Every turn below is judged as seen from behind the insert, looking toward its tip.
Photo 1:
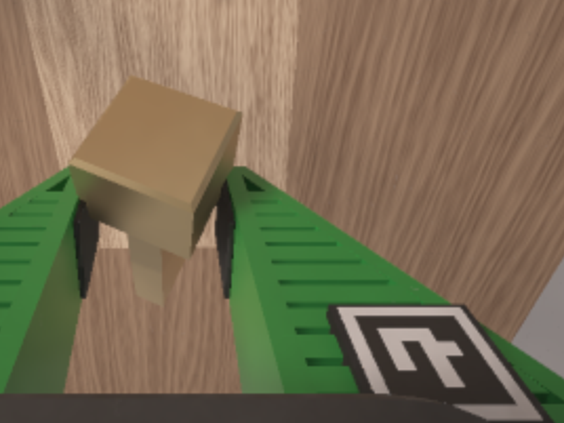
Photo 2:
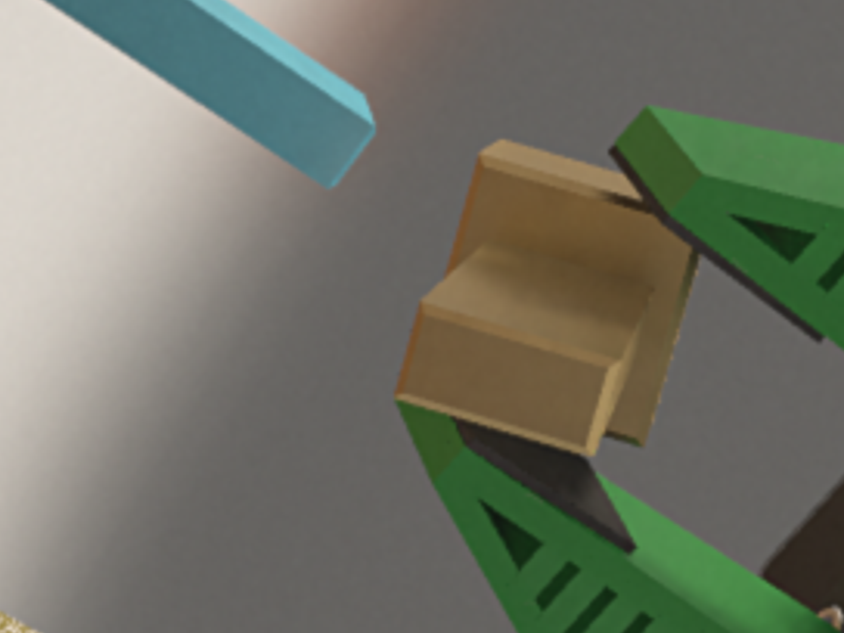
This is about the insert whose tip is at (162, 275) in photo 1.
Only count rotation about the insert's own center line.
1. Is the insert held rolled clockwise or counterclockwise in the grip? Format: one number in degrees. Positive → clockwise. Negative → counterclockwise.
25
